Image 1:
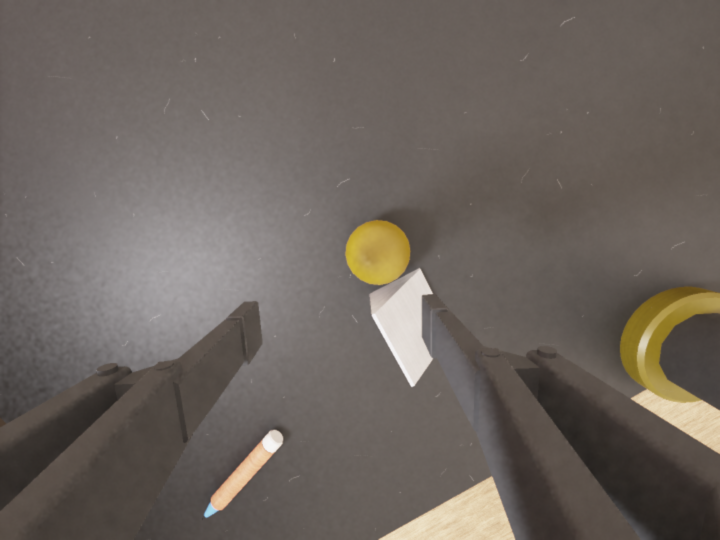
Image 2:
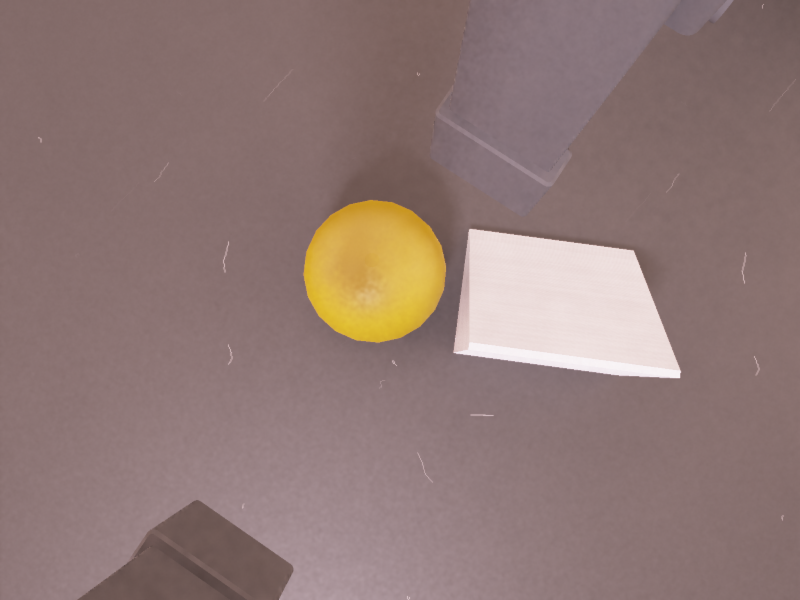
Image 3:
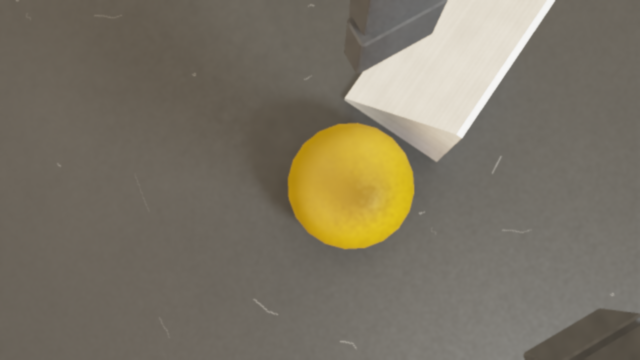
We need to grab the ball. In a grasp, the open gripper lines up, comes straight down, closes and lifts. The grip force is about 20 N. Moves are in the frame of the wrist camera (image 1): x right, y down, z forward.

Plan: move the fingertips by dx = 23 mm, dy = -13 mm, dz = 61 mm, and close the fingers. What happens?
The fingers miss it, and close on air.
